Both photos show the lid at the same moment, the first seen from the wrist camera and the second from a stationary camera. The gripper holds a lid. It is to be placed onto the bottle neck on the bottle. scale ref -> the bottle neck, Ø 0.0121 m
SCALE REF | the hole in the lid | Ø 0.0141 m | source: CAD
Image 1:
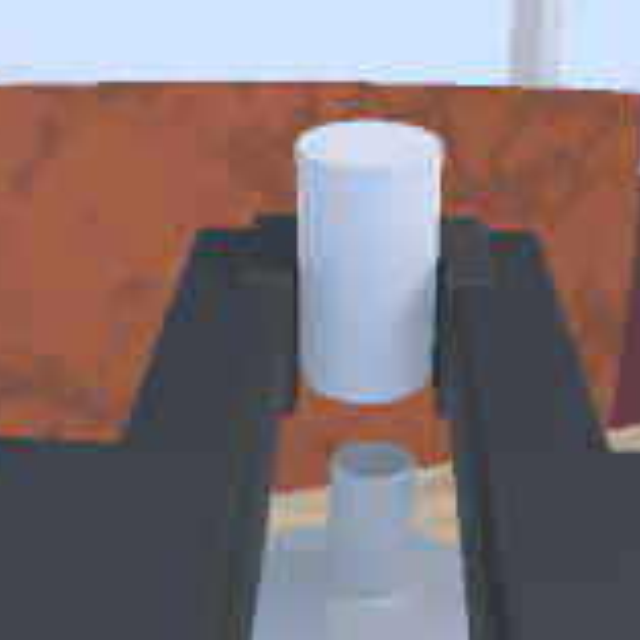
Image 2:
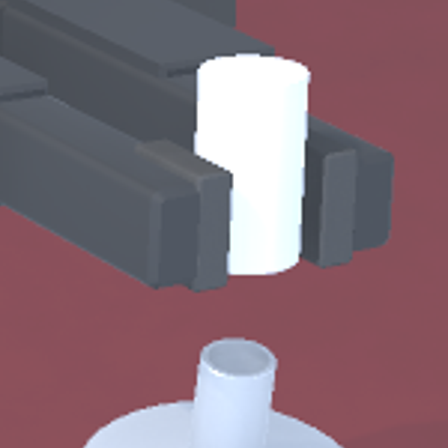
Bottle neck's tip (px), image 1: (374, 459)
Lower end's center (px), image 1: (366, 368)
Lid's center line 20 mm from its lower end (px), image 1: (368, 227)
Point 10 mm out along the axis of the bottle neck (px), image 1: (379, 393)
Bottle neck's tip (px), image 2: (238, 358)
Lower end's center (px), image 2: (244, 257)
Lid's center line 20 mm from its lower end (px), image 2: (250, 137)
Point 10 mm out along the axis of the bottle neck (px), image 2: (246, 303)
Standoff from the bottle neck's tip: 15.3 mm
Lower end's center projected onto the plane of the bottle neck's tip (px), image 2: (233, 340)
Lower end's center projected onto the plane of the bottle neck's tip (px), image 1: (359, 473)
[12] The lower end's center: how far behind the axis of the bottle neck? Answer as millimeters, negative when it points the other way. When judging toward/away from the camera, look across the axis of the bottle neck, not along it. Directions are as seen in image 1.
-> -5.0
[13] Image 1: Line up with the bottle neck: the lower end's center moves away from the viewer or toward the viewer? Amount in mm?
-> Away, 5.0 mm
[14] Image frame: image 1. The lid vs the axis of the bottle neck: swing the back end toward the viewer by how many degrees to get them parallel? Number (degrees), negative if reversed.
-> -12
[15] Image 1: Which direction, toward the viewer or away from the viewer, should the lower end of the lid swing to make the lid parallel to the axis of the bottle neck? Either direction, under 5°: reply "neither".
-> Toward
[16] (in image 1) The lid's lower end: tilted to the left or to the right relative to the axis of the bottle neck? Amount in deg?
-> Right, 2°
